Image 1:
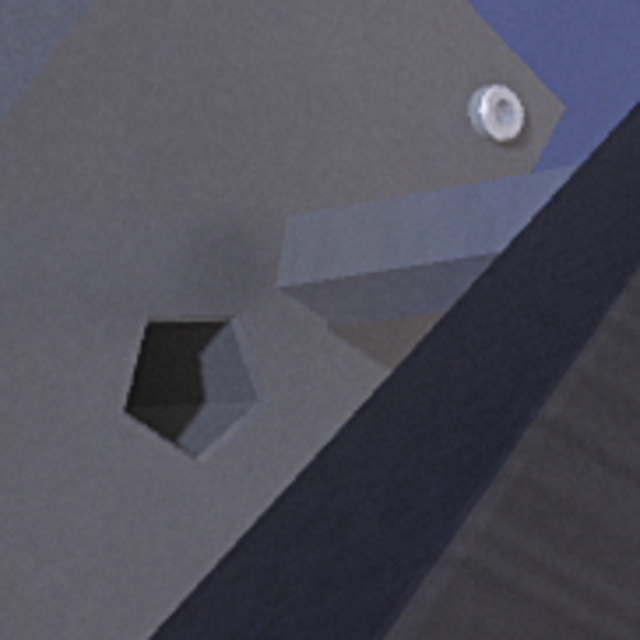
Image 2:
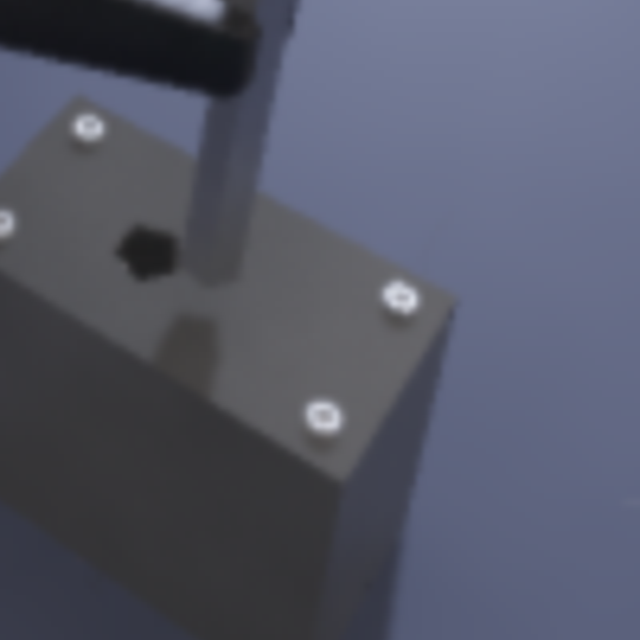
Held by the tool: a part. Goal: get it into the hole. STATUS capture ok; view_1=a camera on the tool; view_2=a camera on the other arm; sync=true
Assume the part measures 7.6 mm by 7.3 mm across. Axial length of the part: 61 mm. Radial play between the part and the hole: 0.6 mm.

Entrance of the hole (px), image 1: (197, 382)
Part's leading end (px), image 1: (329, 265)
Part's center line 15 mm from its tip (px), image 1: (506, 236)
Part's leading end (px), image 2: (210, 266)
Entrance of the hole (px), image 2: (149, 251)
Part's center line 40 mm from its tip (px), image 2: (258, 7)
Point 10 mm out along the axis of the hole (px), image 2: (153, 198)
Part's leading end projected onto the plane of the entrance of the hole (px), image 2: (207, 289)
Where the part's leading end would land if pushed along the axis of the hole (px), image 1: (275, 268)

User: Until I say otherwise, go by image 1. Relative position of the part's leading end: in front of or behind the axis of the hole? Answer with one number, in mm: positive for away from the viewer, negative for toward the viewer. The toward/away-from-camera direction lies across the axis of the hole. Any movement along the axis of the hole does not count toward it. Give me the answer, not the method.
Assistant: 6.0

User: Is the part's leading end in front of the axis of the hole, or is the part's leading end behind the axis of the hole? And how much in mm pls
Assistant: Behind, 6.0 mm

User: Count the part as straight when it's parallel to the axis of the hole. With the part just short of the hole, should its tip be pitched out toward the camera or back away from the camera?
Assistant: Out toward the camera

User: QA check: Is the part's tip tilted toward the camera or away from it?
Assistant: The tip is tilted 5° away from the camera.

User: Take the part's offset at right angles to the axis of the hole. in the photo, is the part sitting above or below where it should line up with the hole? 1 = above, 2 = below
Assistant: 1

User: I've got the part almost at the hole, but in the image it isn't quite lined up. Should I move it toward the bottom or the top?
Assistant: bottom

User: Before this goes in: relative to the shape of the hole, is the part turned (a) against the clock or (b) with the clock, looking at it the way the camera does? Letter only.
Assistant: a

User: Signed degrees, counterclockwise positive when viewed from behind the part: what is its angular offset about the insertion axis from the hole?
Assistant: +3

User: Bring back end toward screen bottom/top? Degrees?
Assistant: Toward screen bottom, 4°

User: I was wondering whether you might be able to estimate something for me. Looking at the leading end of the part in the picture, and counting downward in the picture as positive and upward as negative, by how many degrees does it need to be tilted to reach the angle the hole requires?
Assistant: -4°
